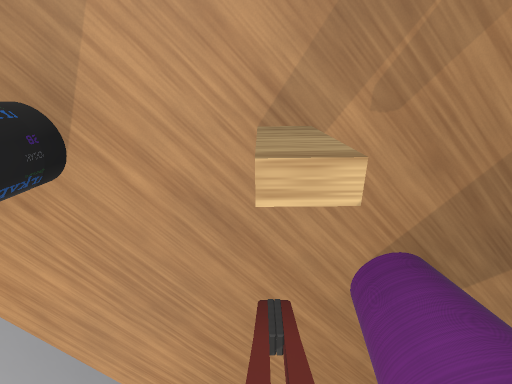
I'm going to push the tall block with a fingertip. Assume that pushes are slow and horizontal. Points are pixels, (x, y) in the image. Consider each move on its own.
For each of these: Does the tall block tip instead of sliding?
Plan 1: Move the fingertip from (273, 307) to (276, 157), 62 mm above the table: Yes.
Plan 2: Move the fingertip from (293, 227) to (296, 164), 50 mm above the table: Yes.
